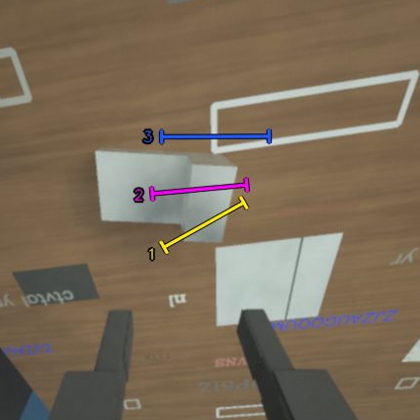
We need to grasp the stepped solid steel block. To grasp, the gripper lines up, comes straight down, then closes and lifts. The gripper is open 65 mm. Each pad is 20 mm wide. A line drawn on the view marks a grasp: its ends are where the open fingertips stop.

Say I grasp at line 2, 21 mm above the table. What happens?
It's held firmly, and lifts cleanly.
